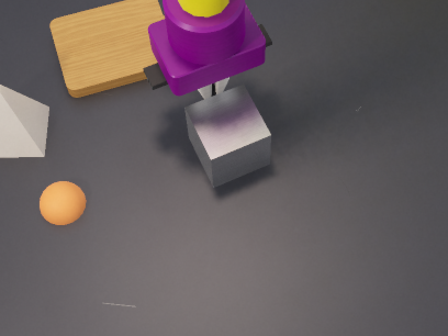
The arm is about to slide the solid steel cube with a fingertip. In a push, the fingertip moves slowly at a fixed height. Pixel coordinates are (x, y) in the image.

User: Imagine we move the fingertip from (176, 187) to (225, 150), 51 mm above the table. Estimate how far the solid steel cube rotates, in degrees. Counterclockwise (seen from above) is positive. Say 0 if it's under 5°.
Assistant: 20
